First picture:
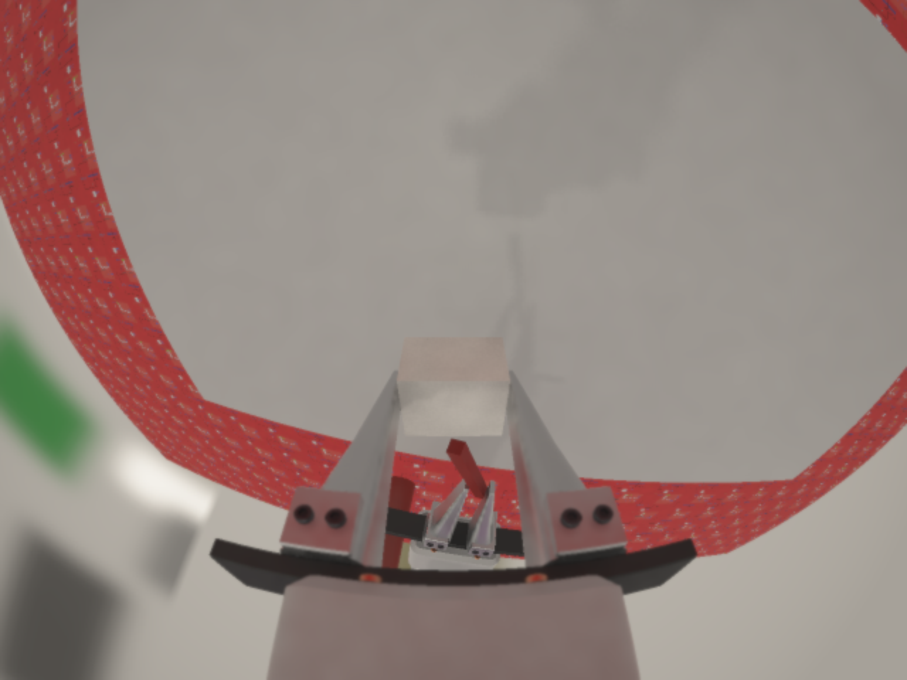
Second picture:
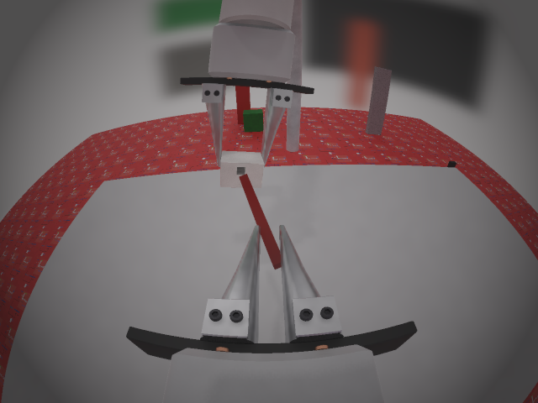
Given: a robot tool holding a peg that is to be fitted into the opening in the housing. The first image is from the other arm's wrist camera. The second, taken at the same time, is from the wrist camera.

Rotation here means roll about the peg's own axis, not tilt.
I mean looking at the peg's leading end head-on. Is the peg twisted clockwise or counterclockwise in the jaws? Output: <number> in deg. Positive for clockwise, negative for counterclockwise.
10

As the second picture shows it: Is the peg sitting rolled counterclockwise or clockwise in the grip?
Counterclockwise

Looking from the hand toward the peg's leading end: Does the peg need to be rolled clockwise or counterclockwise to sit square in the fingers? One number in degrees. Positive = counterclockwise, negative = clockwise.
-10
